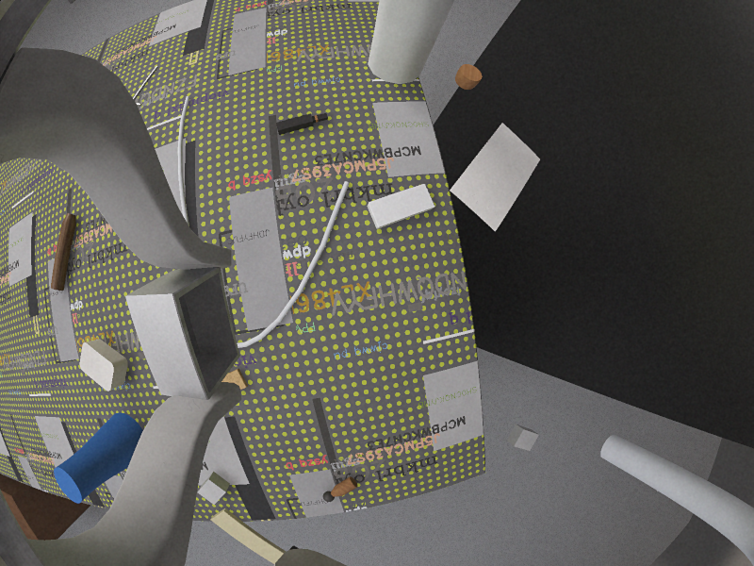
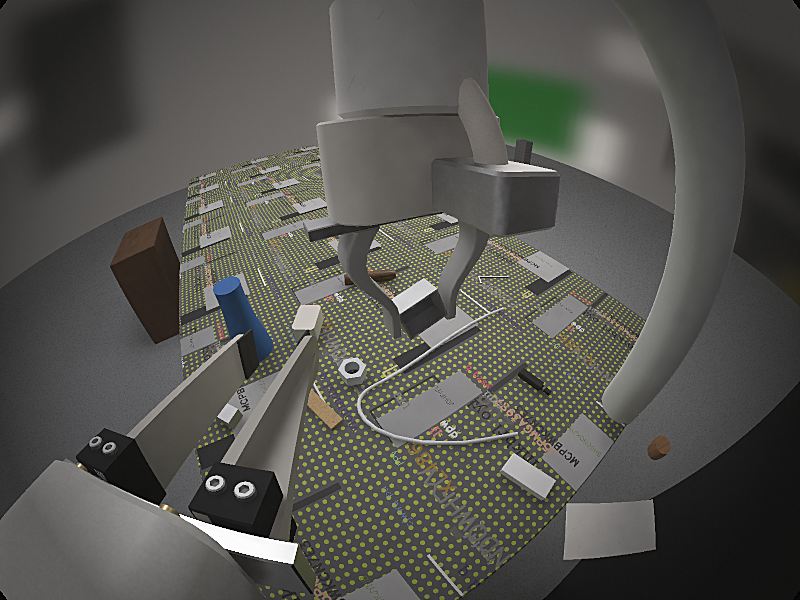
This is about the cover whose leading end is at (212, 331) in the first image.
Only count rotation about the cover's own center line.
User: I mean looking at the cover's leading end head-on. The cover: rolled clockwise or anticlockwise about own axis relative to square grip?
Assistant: Anticlockwise

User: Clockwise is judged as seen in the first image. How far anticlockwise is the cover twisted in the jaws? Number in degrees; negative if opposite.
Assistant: +19.4

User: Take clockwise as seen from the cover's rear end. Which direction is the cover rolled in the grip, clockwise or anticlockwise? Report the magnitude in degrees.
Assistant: Clockwise, 19.4 degrees
